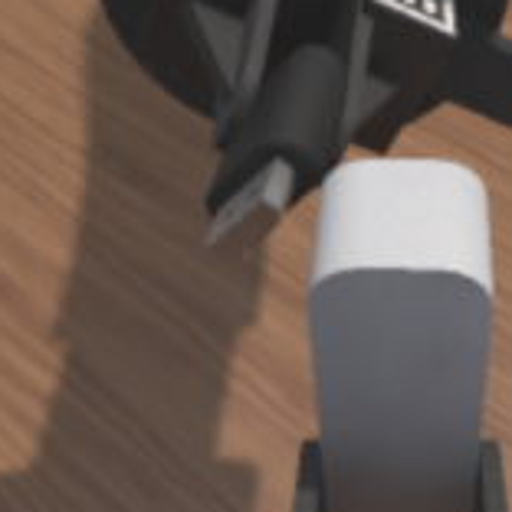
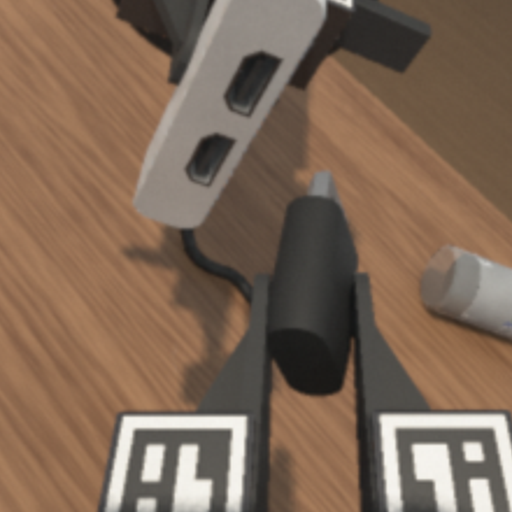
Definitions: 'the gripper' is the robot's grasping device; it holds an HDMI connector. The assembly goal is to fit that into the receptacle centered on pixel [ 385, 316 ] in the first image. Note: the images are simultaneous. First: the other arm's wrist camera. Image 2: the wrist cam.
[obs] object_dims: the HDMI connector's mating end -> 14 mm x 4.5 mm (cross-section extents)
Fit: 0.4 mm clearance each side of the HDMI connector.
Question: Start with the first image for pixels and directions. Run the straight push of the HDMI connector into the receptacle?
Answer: Not yet. Tilt the HDMI connector's back end 6° left, pivoting on its tip. Turn it 42° clockwise, as seen from its back end. Shift the HDMI connector 18.7 mm right and 7.1 mm closer to the camera. Then guide it straight in.
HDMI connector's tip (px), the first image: (245, 234)
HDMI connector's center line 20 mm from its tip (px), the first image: (277, 145)
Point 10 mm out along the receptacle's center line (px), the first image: (388, 258)
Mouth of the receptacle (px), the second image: (249, 83)
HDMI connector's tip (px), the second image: (328, 198)
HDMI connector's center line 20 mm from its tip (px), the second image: (316, 282)
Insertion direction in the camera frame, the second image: [0.03, -0.70, 0.71]
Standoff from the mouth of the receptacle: 18.6 mm
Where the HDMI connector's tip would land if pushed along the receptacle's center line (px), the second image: (328, 131)
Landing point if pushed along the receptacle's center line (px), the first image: (225, 336)
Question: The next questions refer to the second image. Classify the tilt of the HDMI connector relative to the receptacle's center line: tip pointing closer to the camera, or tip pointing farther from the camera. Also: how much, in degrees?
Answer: 2° farther
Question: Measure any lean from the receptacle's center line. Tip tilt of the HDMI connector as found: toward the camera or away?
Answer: As found, the tip is tilted 2° away from the camera.
